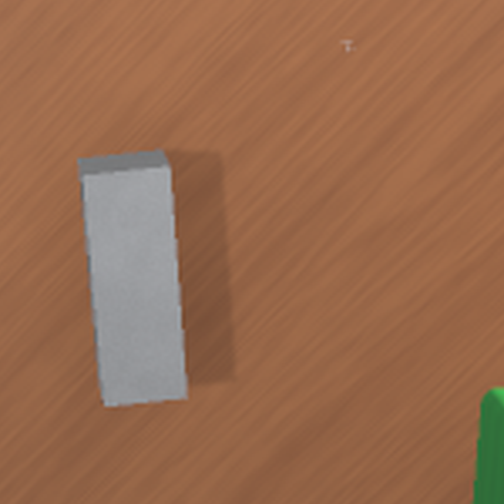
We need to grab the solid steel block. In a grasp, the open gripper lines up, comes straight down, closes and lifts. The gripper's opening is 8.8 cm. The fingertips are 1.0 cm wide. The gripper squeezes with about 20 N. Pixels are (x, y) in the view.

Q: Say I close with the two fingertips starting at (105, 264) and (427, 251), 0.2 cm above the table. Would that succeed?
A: No.
